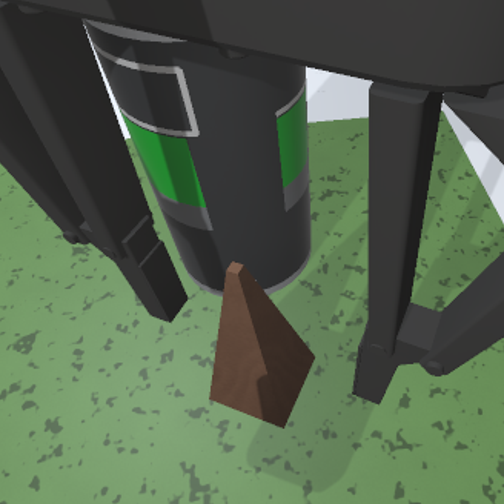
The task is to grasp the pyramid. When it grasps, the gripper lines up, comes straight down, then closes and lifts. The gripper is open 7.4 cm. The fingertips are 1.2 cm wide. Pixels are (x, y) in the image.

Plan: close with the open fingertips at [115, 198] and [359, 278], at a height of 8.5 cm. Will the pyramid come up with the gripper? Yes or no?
No
